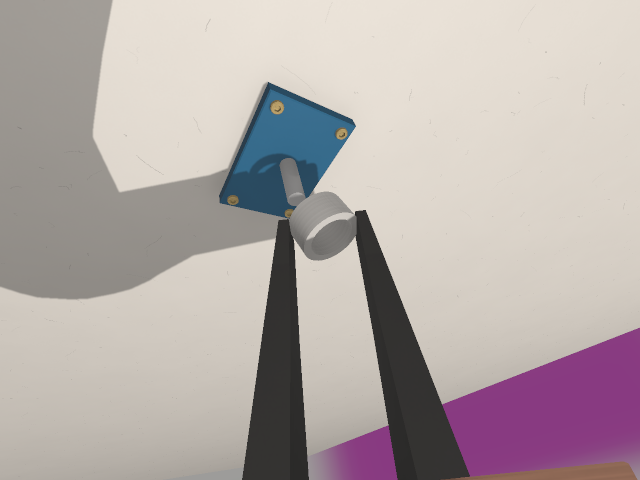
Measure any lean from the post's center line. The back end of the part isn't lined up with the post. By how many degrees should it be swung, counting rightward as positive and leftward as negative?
-17°

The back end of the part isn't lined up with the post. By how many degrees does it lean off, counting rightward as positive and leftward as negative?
+17°

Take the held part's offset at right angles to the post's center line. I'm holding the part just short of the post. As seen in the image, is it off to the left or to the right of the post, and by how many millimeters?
To the right, 6 mm

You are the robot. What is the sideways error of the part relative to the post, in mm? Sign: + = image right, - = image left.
+6 mm

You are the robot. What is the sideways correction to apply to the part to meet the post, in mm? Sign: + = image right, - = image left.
-6 mm
